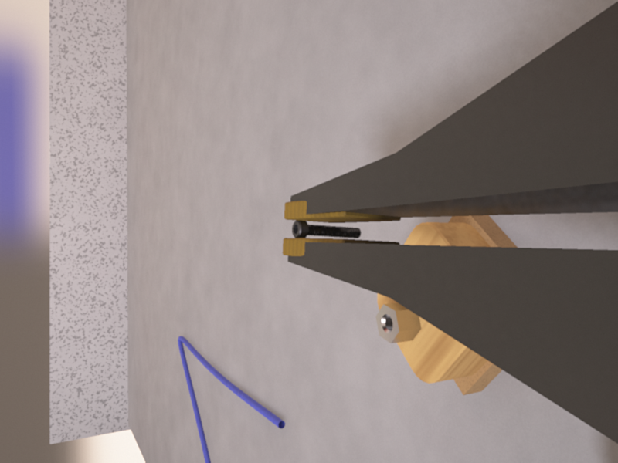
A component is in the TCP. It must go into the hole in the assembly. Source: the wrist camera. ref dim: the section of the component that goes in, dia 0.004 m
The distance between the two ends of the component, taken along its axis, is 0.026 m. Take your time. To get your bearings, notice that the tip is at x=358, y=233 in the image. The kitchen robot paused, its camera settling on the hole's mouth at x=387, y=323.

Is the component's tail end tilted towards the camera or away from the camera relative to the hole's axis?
towards
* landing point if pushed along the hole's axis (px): x=376, y=233

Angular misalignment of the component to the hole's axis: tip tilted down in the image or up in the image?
down

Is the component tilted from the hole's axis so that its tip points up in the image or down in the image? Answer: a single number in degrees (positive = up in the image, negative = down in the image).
-2.8
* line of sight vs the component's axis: 53.8 degrees
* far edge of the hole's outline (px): x=383, y=323

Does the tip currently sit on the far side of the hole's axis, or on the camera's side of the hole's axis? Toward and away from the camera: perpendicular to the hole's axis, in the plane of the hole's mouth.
far side

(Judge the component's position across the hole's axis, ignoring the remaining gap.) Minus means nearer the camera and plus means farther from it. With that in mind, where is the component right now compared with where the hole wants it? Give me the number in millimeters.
+2.6 mm
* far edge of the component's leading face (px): x=354, y=233
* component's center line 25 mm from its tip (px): x=298, y=229
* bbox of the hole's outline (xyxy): [383, 316, 391, 330]
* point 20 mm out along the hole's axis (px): x=339, y=328
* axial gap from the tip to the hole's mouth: 8.2 mm
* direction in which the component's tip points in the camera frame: [0.86, 0.05, 0.51]
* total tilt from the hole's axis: 3.9 degrees
